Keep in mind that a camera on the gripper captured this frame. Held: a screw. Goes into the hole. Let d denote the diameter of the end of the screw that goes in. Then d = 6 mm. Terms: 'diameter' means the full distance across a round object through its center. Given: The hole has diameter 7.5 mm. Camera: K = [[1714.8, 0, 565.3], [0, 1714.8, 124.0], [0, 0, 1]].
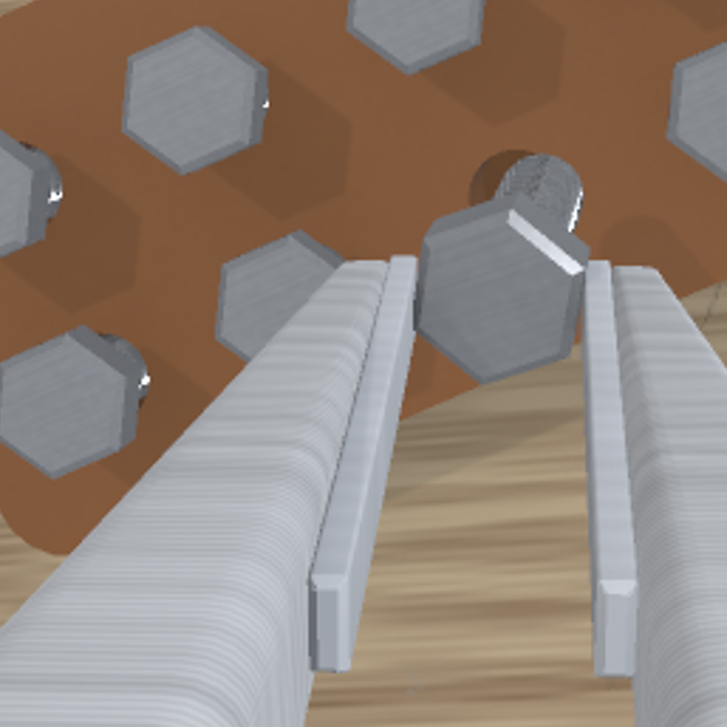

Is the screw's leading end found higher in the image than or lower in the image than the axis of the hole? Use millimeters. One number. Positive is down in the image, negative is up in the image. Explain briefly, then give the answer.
Leading end at [542, 193], hole at [516, 197]
Gap along the axis ≈ 12.0 mm
Pushed straight in, it lands at [550, 180]
Its miss has a component of 17.4 px up in the image
Scale that way ≈ 12.87 px/mm
Offset = 17.4 / 12.87 = 1.4 mm
Answer: -1.4
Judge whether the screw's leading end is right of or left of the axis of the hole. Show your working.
Leading end at [542, 193], hole at [516, 197]
Gap along the axis ≈ 12.0 mm
Pushed straight in, it lands at [550, 180]
Its miss has a component of 33.7 px right
Scale that way ≈ 12.89 px/mm
Offset = 33.7 / 12.89 = 2.6 mm
Answer: right
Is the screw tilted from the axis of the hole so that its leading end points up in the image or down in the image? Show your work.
Leading end at [542, 193]
20 mm back along its center line: [504, 278]
If it were straight, that would be at [526, 222]
The difference has a component of 57.5 px down in the image
At about 16.88 px/mm, that's 57.5 / 16.88 = 3.4 mm
Its tail end leans asin(3.4 / 20) = 10° that way, so its leading end points up in the image
Answer: up
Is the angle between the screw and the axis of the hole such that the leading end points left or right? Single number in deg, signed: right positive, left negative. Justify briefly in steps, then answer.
Leading end at [542, 193]
20 mm back along its center line: [504, 278]
If it were straight, that would be at [526, 222]
The difference has a component of 22.0 px left
At about 16.93 px/mm, that's 22.0 / 16.93 = 1.3 mm
Its tail end leans asin(1.3 / 20) = 4° that way, so its leading end points right
Answer: 4
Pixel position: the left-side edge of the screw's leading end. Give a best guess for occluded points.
[502, 192]
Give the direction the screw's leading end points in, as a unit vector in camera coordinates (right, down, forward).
[0.10, -0.21, 0.97]
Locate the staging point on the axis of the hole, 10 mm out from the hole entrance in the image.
[507, 209]
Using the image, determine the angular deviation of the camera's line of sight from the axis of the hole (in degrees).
6°
